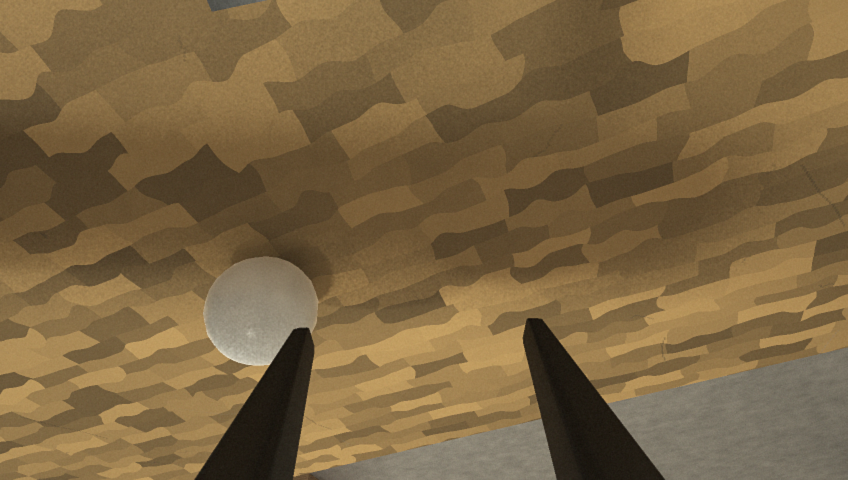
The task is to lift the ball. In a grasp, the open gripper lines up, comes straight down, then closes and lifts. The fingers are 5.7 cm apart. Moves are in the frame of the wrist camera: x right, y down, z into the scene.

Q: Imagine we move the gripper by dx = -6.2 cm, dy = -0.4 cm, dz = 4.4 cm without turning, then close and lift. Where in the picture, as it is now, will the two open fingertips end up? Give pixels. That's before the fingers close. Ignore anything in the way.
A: (178, 300) and (332, 294)

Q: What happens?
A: It's held firmly, and lifts cleanly.

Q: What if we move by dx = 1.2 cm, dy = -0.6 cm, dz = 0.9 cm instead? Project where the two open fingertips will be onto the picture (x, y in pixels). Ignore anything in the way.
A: (363, 308) and (559, 300)

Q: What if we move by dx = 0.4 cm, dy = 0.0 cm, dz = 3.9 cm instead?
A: (352, 312) and (510, 306)

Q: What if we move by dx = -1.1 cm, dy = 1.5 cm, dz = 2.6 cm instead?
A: (298, 364) and (471, 357)

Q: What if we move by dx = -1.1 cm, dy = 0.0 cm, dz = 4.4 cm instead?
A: (314, 310) and (466, 303)

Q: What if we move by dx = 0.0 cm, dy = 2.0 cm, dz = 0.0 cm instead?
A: (312, 411) and (524, 401)

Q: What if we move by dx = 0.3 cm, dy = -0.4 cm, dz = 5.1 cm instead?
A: (354, 297) and (500, 292)

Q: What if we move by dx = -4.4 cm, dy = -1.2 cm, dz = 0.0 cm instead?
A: (148, 291) and (362, 283)

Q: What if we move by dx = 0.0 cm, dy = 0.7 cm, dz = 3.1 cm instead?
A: (336, 337) and (502, 330)
